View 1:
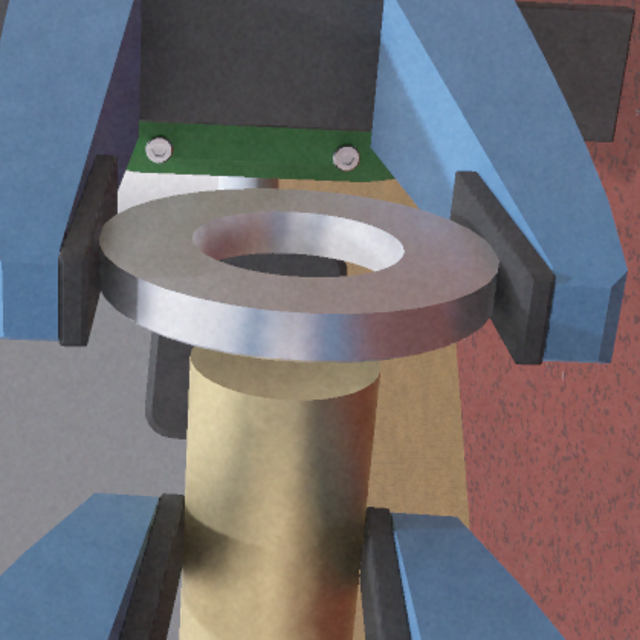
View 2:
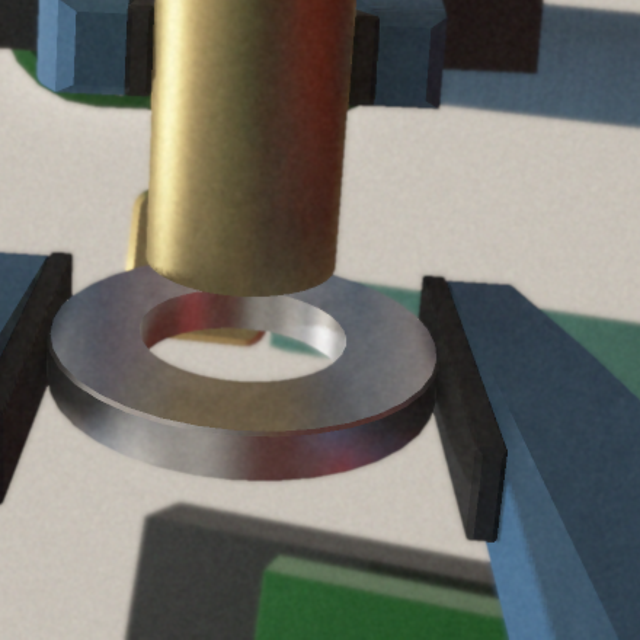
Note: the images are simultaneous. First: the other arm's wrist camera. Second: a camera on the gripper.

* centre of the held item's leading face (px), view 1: (294,286)
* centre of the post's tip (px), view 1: (285,359)
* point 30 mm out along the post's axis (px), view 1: (308,33)
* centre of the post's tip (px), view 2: (241,257)
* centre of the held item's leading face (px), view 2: (242,331)
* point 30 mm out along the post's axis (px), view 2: (225,536)
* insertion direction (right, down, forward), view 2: [0.04, -0.97, -0.25]
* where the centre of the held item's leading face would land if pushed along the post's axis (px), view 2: (246,265)
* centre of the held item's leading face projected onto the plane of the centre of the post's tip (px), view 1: (289,352)

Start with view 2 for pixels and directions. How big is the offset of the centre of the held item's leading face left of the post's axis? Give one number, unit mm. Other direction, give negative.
-0.5

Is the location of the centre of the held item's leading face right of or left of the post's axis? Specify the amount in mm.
right, 0.5 mm

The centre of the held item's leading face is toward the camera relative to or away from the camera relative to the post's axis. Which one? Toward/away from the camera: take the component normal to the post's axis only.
toward

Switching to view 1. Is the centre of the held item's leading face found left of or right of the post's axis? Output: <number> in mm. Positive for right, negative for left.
0.4
